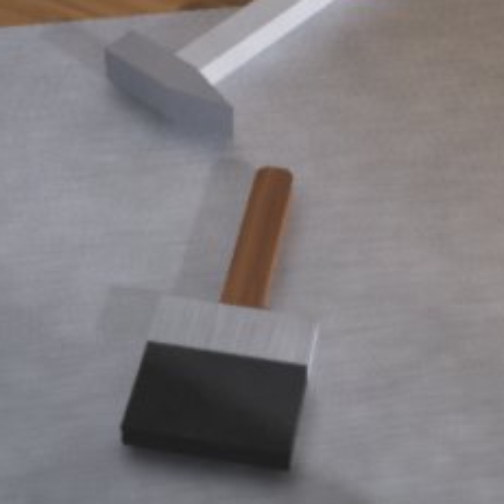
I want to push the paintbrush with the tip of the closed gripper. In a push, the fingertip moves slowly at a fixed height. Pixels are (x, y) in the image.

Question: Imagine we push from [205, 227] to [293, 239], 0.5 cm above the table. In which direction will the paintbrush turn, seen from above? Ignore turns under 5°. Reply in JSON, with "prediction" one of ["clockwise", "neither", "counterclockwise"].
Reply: {"prediction": "clockwise"}
